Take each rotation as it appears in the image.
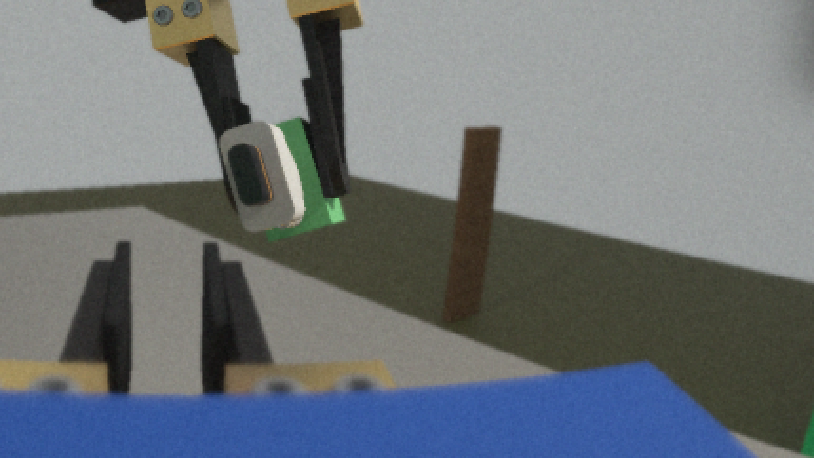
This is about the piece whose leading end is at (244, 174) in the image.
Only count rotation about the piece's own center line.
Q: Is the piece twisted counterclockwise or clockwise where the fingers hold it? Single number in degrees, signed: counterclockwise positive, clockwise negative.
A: +6.3
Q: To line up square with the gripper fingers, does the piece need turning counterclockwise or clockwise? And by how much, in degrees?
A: Clockwise, 6.3°
